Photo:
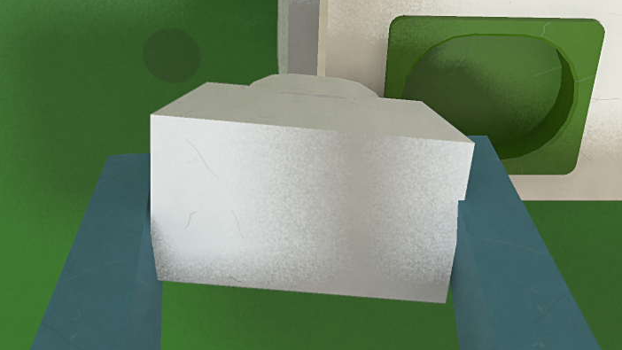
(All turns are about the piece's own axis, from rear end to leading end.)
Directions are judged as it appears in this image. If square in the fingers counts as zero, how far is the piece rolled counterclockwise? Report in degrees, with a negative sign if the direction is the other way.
-7.4
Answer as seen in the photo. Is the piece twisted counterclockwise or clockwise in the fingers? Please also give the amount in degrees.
clockwise, 7.4°
